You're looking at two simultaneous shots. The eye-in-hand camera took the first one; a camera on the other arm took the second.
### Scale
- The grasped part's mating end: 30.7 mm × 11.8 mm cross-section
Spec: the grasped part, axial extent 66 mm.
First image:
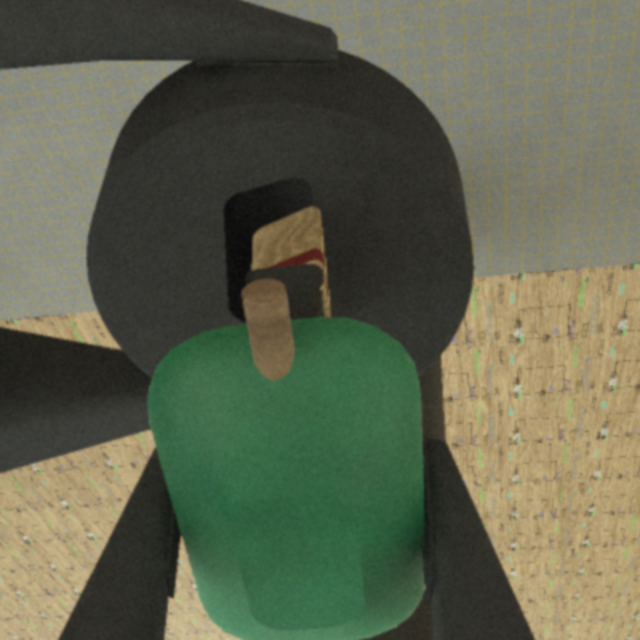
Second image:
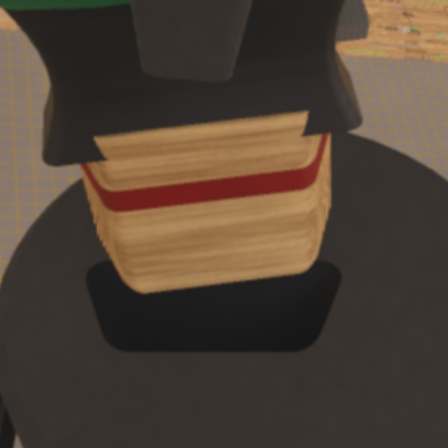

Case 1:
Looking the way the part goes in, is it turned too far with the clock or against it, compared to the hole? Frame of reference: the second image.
Against it
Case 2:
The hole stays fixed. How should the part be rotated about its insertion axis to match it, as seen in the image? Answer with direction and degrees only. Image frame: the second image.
clockwise 7.0 degrees
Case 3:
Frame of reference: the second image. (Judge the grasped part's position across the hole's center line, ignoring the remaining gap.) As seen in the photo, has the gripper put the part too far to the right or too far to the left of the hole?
It has put it too far to the right.
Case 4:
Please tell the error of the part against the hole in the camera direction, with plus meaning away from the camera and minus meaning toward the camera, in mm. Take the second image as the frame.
+4.8 mm
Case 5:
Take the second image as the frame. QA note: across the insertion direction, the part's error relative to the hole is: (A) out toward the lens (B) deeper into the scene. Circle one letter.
B
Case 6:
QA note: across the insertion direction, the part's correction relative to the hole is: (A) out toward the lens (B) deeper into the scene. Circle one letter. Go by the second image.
A
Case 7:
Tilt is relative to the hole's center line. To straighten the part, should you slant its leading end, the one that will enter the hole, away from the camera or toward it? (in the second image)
away
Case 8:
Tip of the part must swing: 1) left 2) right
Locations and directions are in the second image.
1
